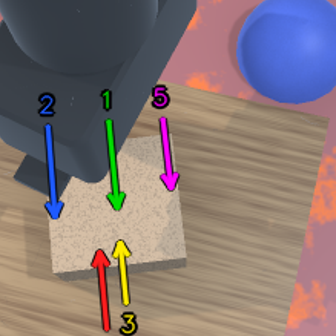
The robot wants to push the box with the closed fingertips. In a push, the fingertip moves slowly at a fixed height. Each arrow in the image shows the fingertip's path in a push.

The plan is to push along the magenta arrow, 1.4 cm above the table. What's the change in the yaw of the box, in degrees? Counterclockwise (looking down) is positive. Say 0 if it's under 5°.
-33
